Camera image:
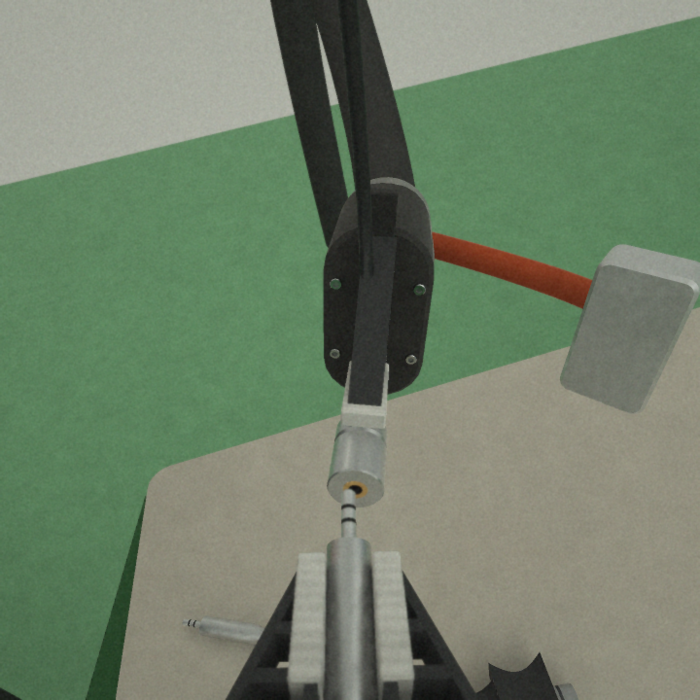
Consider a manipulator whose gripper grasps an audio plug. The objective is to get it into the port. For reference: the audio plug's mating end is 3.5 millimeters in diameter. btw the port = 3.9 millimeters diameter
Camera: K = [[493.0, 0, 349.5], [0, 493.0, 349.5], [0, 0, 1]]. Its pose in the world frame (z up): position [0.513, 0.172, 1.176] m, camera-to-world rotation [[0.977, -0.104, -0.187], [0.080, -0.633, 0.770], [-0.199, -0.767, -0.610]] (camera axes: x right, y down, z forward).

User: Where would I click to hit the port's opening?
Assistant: [355, 489]
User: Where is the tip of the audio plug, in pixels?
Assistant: [348, 491]
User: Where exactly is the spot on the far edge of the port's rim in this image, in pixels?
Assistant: [354, 494]
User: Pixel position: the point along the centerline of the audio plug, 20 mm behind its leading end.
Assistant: [349, 574]
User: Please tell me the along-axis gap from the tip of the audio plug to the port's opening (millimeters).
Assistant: 8.5
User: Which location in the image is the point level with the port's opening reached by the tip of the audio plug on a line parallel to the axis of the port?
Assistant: [351, 465]
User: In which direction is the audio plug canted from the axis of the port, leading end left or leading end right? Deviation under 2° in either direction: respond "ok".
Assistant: left
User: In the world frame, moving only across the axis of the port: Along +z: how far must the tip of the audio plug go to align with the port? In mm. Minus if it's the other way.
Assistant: -9.2
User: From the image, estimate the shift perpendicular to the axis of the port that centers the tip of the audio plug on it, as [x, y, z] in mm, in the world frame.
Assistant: [-0.7, -0.8, -9.2]
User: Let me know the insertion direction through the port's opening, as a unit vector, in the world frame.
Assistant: [0.00, 1.00, -0.09]
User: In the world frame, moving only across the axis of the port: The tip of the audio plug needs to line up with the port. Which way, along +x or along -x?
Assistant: -x
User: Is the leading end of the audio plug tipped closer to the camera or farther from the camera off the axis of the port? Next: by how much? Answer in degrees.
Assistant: 9° closer
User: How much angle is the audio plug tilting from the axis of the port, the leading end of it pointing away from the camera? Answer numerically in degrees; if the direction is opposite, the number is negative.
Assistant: -9
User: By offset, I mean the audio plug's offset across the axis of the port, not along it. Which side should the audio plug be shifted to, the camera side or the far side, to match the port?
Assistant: The far side, 9.1 mm.
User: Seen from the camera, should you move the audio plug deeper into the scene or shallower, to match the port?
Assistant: Deeper
